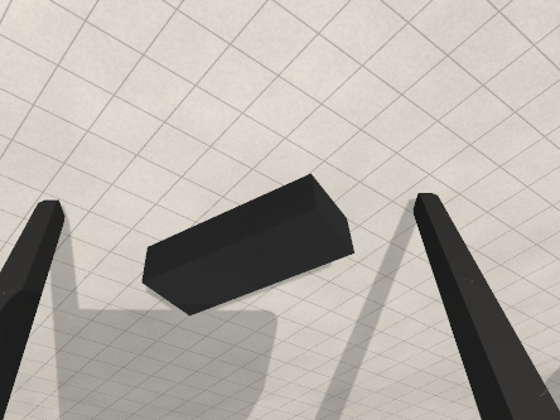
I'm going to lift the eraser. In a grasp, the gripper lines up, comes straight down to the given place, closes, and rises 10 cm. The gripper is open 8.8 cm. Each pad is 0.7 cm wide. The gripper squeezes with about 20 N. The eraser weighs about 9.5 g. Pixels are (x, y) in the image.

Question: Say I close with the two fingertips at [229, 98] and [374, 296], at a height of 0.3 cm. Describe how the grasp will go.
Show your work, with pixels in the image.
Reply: Way in: clear.
The fingers overlap it by 0.9 cm from their tips.
Width at the pads: 2.0 cm
Once gripped, the pads press on it head-on.
Weight: about 9.5 g
Center of mass: [245, 249], 2.0 cm horizontally from the middle of where it's gripped
The pads can hold that.
Answer: It's held firmly, and lifts cleanly.
